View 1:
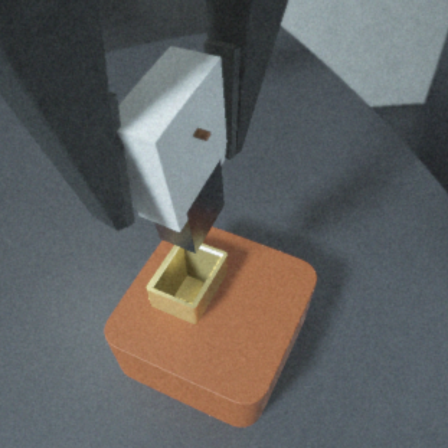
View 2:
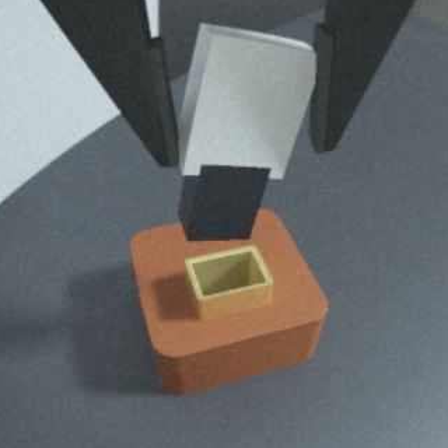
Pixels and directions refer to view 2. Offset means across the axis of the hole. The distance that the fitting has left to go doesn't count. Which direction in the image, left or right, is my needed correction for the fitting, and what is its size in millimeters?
Right, 5 mm

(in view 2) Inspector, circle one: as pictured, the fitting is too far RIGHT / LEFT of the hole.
Left

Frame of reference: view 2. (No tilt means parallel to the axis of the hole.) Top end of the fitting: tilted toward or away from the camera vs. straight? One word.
away

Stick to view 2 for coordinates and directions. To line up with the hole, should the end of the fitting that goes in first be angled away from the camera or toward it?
away

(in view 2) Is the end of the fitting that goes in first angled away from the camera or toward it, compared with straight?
toward

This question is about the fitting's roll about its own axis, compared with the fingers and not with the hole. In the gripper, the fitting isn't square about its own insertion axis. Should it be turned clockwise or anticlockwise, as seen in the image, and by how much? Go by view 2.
clockwise, 14°

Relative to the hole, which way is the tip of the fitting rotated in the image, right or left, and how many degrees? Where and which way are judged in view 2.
Left, 11 degrees

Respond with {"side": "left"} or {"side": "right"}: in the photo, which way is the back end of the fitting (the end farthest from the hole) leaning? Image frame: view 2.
{"side": "right"}

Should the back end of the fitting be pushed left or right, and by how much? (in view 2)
Left, 11°
